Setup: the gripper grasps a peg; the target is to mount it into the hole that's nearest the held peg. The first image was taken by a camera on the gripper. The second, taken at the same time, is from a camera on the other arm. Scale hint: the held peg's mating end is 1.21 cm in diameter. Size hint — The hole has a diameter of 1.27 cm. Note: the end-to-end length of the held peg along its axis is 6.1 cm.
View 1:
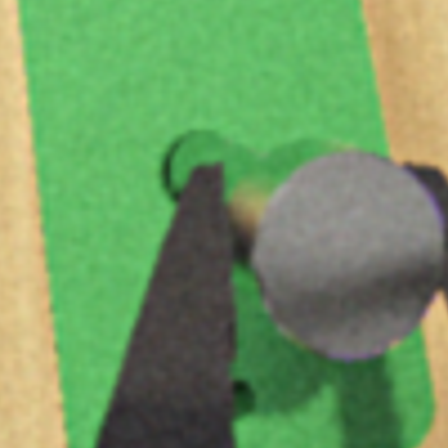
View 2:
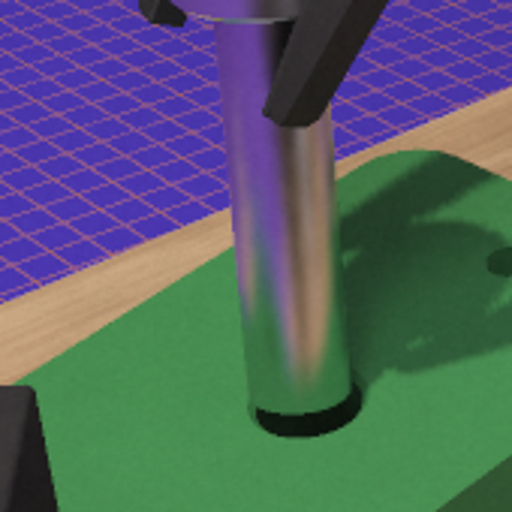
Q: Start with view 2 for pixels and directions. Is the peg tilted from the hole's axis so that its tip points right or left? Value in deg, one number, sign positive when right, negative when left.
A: -5
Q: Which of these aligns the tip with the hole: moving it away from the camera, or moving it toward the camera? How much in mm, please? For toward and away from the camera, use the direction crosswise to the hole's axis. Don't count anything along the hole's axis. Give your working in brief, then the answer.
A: Tip at (299, 390), hole at (308, 399)
Gap along the axis ≈ 1.4 mm
Pushed straight in, it lands at (301, 399)
Its miss has a component of 1.2 px away from the camera
Scale that way ≈ 5.17 px/mm
Offset = 1.2 / 5.17 = 0.2 mm
Answer: toward, 0.2 mm
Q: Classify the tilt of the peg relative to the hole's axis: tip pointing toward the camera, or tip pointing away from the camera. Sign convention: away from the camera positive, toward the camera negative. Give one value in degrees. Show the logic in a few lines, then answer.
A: Tip at (299, 390)
30 mm back along its center line: (279, 150)
If it were straight, that would be at (259, 176)
The difference has a component of 26.2 px away from the camera
At about 4.81 px/mm, that's 26.2 / 4.81 = 5.4 mm
Its tail end leans asin(5.4 / 30) = 10° that way, so its tip points toward the camera
Answer: -10
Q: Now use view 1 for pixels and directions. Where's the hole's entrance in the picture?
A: (202, 174)
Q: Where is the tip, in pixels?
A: (206, 170)
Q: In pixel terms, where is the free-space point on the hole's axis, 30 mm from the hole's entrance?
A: (230, 168)
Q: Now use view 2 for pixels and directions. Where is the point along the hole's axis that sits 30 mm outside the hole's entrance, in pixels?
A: (268, 186)
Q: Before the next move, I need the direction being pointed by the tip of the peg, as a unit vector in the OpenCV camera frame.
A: [0.04, 0.90, 0.43]
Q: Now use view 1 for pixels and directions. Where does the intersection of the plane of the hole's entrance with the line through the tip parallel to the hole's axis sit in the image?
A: (205, 170)
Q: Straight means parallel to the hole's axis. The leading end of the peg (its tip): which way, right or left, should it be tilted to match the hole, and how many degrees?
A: Right, 7°
